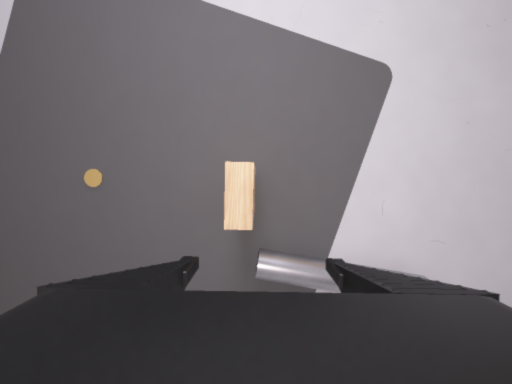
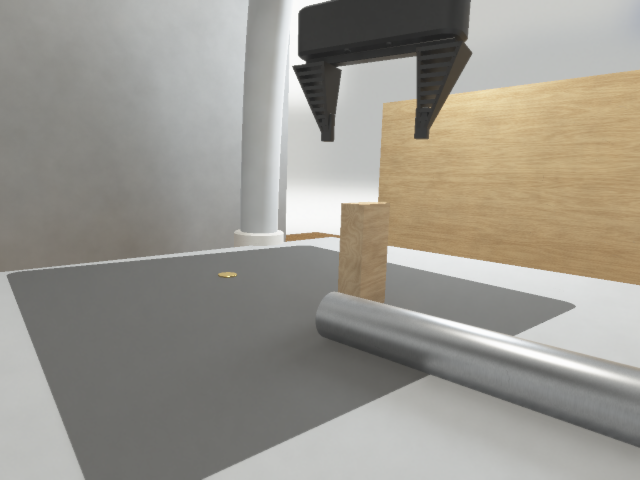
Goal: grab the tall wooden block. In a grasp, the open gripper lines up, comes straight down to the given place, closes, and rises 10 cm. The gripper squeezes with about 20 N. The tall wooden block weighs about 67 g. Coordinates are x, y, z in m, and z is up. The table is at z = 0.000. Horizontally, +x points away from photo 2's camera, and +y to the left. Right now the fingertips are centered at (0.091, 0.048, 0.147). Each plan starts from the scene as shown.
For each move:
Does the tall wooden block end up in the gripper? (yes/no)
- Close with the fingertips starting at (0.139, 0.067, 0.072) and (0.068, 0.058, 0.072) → no
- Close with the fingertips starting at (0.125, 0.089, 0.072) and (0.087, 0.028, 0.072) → yes
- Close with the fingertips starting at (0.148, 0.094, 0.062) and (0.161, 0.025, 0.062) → no
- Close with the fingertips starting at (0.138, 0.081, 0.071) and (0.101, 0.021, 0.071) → yes
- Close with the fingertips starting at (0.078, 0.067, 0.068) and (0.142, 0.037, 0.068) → no
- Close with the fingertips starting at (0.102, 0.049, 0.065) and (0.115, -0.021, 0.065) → no
